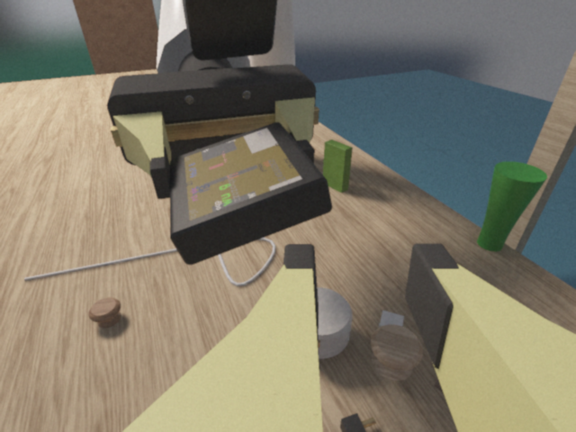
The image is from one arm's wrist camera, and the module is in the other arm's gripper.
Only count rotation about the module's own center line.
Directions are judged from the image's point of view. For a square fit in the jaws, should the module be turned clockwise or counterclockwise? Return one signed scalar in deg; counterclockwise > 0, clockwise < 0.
-14
